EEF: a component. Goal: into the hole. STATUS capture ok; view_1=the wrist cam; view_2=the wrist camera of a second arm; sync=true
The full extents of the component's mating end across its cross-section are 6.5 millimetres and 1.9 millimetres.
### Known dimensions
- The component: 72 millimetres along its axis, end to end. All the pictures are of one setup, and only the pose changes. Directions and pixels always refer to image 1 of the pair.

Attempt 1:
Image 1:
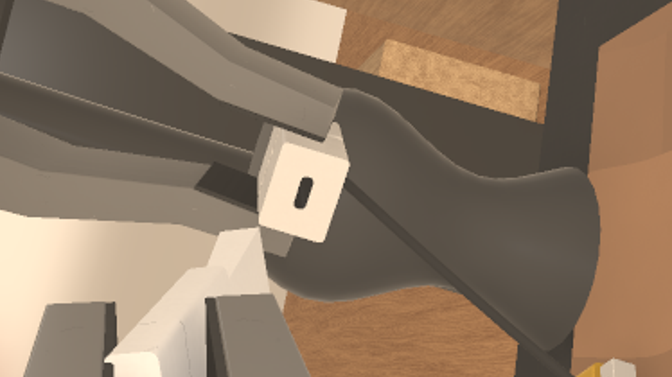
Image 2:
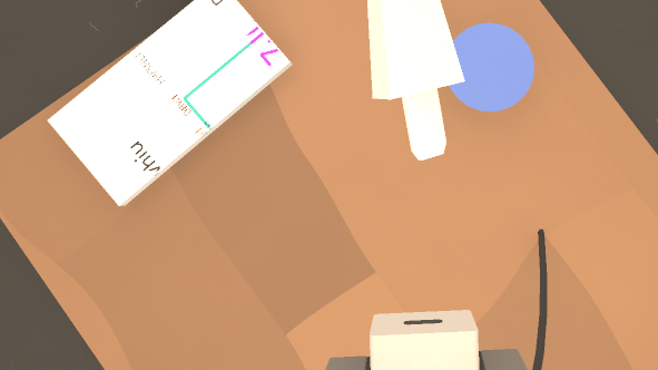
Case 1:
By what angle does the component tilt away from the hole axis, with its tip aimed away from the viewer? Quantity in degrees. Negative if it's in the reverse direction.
12.3
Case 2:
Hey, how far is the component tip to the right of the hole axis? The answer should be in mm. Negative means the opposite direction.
-9.1
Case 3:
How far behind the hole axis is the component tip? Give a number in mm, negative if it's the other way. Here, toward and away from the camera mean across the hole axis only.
-1.0
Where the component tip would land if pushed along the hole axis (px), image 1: [258, 190]

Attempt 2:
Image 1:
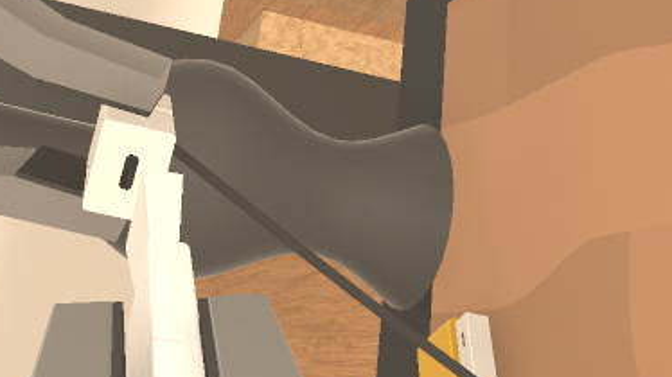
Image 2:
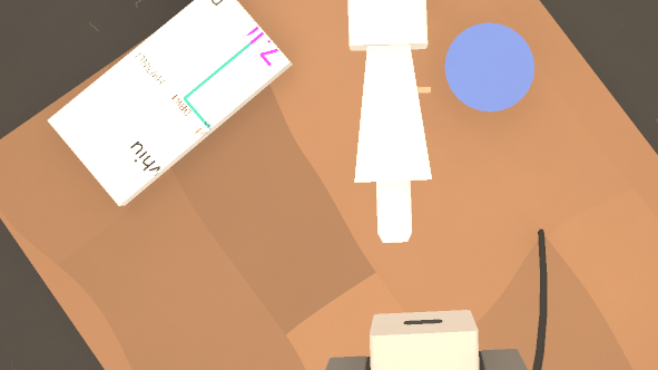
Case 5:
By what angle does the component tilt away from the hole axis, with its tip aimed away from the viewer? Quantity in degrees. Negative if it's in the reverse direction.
0.0
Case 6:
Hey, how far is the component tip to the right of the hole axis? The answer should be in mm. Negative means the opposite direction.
4.2
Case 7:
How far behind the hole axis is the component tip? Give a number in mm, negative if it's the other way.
-3.6
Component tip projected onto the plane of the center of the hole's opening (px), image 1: [150, 153]

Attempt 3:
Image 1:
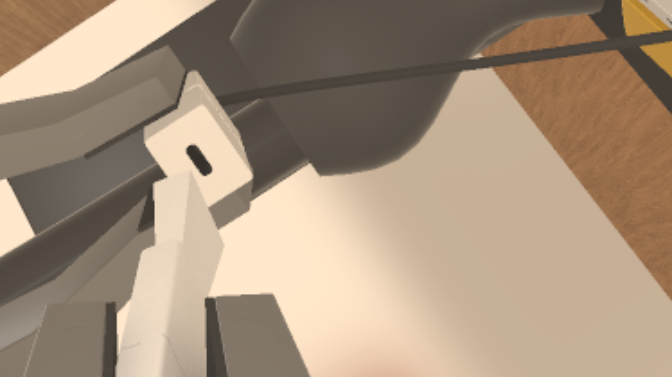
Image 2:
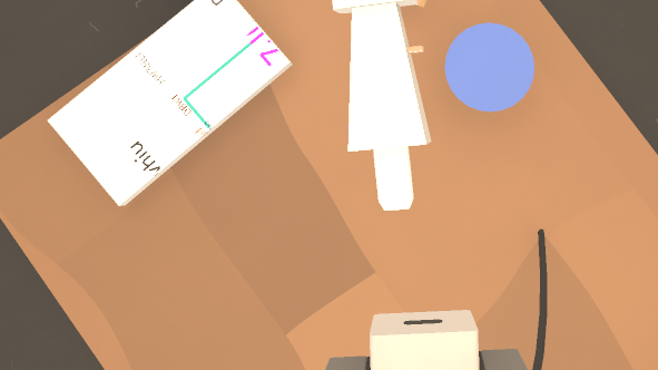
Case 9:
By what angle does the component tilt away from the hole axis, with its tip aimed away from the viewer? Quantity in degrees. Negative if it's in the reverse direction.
1.5
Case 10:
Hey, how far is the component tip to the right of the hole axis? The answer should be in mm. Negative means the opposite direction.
-2.0
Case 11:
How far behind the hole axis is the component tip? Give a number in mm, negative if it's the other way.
-3.5
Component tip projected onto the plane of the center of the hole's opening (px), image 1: [186, 145]

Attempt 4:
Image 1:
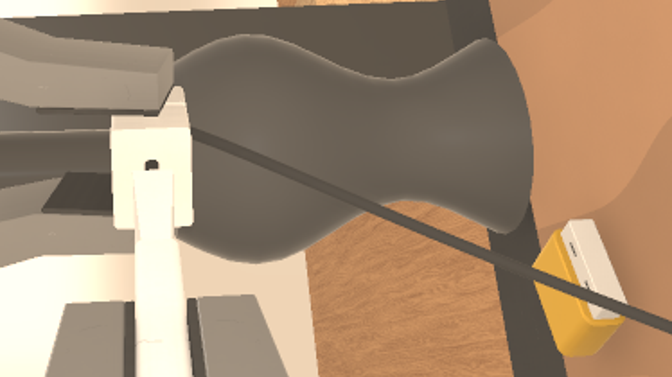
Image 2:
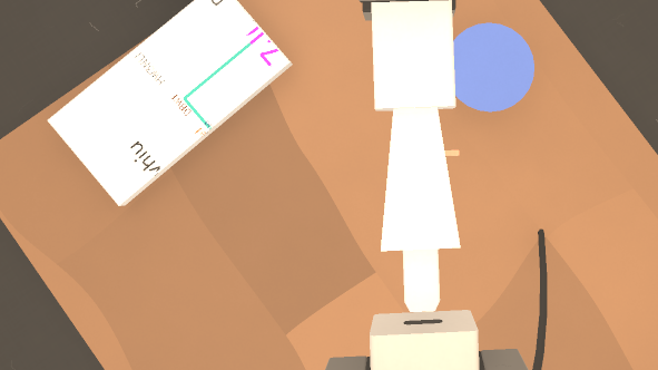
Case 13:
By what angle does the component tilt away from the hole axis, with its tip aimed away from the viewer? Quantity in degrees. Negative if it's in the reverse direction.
0.0
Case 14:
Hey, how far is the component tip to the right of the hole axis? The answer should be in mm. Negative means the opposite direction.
0.0
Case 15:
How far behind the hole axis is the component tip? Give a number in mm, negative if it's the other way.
0.0
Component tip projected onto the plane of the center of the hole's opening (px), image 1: [152, 178]

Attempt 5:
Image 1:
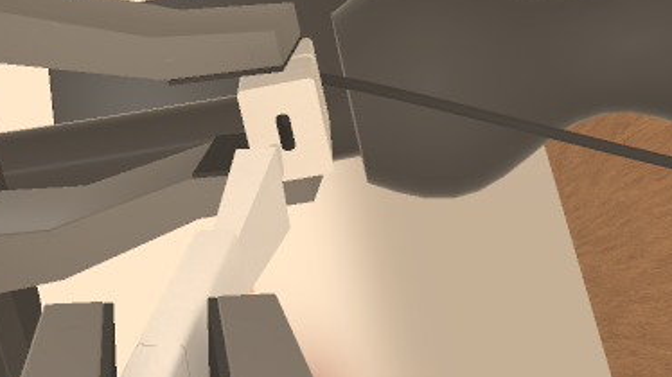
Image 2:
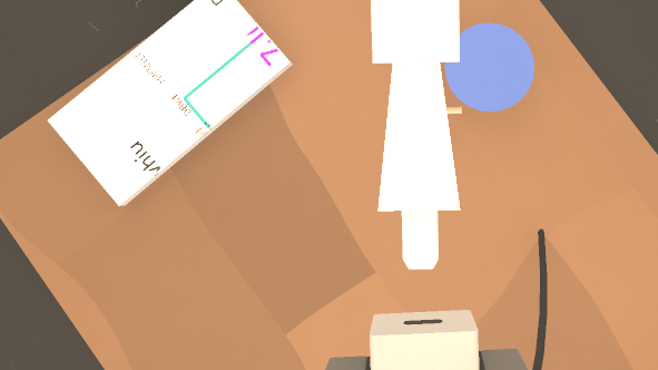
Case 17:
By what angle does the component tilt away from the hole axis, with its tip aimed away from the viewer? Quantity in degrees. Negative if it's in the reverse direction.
-3.3
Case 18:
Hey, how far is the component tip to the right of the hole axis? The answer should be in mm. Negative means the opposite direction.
-1.2
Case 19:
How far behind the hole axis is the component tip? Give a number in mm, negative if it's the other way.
0.3
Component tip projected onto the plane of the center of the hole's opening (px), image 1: [278, 133]
